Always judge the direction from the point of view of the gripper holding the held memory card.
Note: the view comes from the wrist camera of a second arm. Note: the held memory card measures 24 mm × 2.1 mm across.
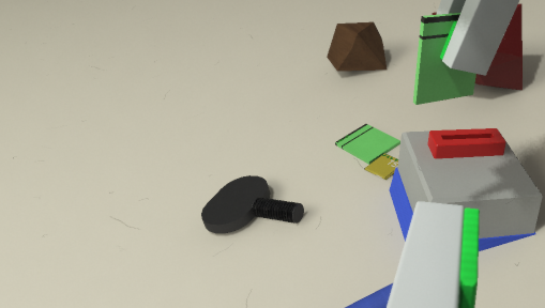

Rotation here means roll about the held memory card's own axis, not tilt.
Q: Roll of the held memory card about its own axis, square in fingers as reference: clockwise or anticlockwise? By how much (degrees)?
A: Anticlockwise, 5°
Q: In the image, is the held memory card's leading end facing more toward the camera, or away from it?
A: Away
